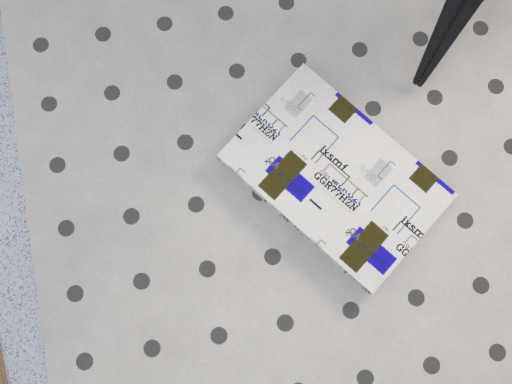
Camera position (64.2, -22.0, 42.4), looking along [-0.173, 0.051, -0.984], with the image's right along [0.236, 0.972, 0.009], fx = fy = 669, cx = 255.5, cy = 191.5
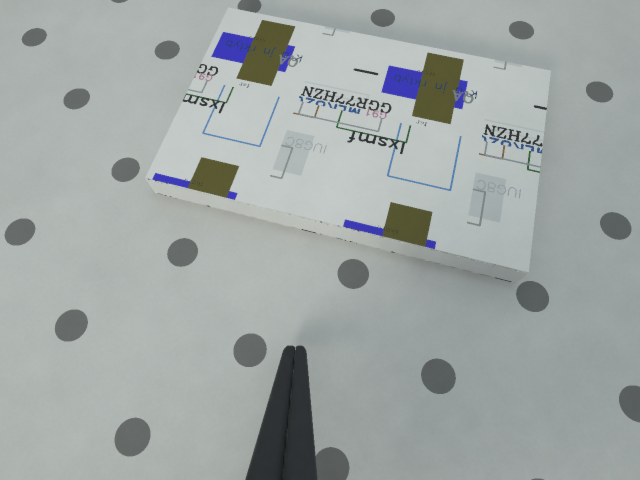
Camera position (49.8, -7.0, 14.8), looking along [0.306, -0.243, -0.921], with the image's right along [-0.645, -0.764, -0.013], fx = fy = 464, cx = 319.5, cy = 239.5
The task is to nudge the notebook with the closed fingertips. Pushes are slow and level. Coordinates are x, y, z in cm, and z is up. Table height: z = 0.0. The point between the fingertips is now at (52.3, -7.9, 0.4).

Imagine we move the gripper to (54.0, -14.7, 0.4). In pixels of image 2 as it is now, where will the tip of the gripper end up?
(414, 186)

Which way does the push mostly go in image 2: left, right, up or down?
up

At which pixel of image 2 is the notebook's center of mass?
(356, 130)

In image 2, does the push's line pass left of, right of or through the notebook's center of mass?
Right of it

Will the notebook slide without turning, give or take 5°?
No.

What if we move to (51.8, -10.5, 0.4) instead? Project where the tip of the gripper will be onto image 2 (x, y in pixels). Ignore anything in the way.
(367, 307)

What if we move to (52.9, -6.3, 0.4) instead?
(239, 368)

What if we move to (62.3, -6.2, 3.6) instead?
(36, 110)
